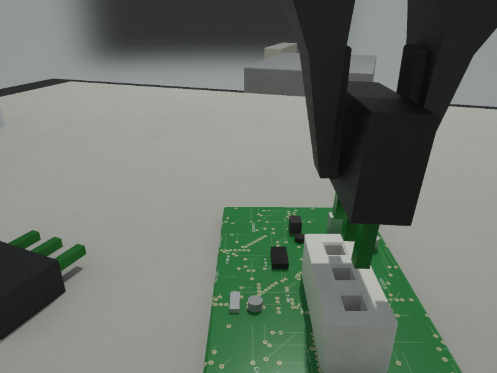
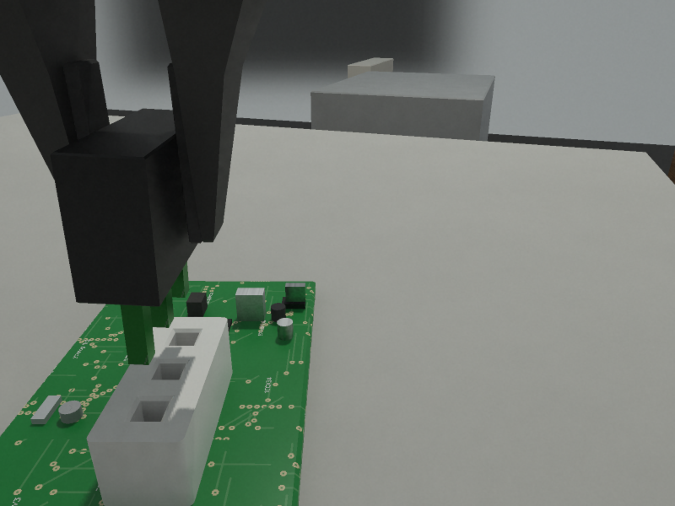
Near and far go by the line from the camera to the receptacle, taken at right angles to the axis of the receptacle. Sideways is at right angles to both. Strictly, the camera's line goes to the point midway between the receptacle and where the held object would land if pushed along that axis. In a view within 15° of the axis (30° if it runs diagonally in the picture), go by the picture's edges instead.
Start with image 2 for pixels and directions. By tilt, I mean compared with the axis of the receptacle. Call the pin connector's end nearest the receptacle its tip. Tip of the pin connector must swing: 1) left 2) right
2
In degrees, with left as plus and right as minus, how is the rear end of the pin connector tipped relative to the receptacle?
-3°
